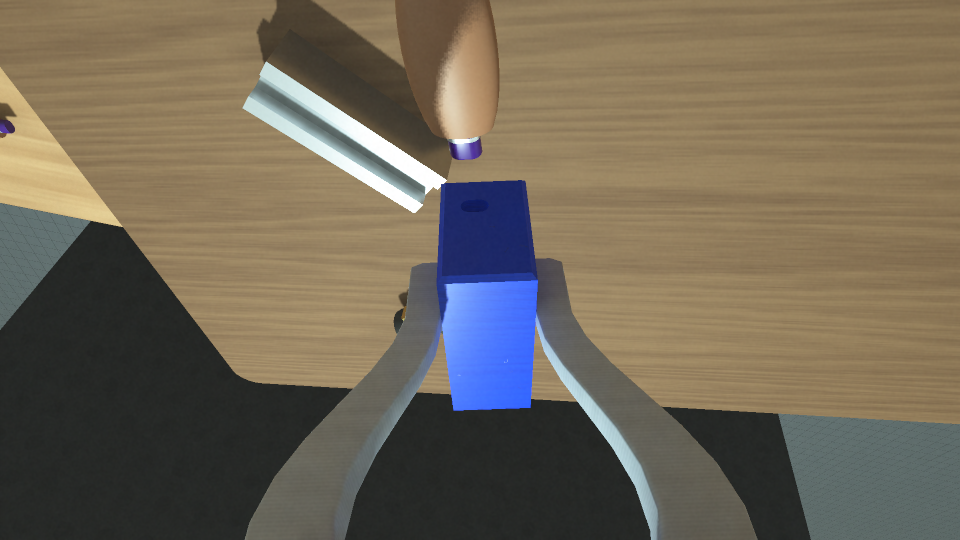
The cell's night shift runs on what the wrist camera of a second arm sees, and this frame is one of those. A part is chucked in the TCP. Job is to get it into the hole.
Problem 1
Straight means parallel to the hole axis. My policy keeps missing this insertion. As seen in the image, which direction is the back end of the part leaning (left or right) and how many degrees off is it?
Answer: Left, 5 degrees

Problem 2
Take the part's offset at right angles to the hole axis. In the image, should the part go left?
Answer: No

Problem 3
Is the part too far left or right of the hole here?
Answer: left

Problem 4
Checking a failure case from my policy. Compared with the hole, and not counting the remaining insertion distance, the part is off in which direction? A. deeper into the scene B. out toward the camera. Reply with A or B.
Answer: B

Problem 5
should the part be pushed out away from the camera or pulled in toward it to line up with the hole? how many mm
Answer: pushed out away from the camera, 8.1 mm

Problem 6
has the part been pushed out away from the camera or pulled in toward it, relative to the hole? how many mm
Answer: pulled in toward the camera, 8.1 mm

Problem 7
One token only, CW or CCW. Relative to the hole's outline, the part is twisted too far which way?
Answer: CW

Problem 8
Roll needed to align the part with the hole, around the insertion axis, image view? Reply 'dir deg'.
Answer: ccw 7

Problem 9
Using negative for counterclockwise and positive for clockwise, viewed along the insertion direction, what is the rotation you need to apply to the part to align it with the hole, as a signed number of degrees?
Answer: -7°

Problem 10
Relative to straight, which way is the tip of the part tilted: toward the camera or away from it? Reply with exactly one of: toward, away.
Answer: away
